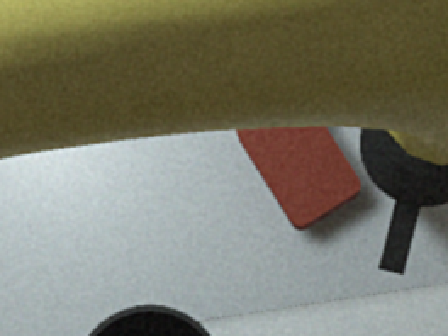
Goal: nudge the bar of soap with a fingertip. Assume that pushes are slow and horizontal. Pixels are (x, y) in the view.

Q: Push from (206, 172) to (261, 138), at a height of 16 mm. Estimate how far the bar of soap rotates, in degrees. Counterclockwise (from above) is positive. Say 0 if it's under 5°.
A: -18

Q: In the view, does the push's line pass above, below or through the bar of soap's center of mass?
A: Above it

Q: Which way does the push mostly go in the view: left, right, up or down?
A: right
